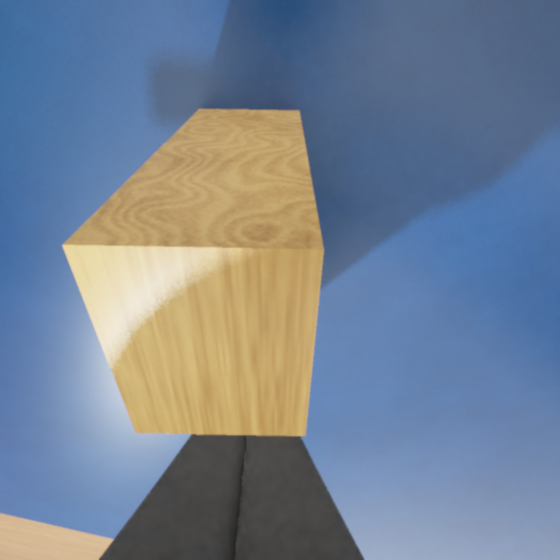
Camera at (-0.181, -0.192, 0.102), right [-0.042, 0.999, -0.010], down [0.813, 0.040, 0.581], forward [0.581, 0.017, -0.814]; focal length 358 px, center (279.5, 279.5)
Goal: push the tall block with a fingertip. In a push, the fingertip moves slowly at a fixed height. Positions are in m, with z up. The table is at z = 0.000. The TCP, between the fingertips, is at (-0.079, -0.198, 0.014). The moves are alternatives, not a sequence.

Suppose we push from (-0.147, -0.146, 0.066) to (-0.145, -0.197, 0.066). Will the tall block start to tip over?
Yes.

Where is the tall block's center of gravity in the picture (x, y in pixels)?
(238, 230)

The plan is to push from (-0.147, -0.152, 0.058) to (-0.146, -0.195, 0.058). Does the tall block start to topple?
Yes
